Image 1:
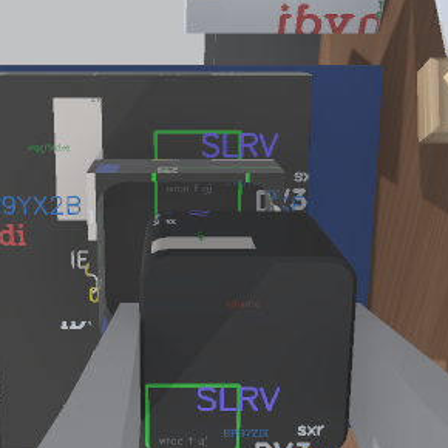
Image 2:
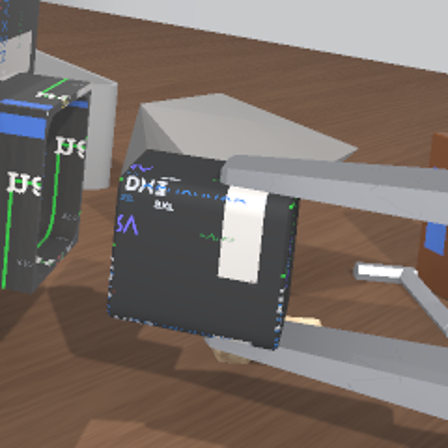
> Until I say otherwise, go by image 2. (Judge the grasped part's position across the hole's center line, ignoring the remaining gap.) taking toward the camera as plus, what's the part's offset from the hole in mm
-2.3 mm

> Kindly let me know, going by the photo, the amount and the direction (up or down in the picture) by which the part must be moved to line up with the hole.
Up, 10.3 mm

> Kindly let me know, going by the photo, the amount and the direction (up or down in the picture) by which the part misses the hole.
Down, 10.3 mm

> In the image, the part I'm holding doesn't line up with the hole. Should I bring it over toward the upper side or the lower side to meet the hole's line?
upper
